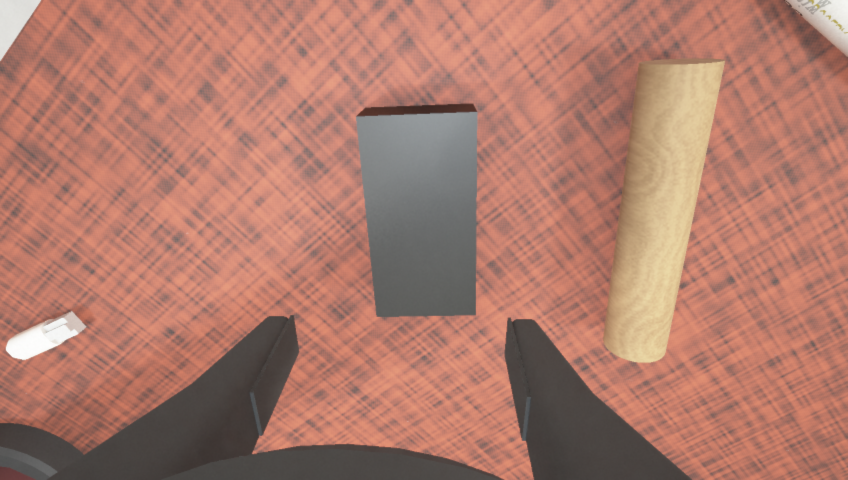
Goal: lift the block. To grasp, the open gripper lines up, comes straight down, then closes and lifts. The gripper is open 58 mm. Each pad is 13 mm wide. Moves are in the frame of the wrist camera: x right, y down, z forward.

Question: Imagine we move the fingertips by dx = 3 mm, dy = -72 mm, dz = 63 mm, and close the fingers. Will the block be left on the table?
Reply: No.

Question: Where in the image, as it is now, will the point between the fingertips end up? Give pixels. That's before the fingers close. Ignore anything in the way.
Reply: (416, 130)

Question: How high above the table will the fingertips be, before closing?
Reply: 15 mm

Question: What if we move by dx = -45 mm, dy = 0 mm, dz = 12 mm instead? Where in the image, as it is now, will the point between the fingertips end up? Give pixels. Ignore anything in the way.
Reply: (254, 326)

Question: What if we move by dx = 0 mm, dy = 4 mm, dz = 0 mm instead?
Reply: (400, 349)
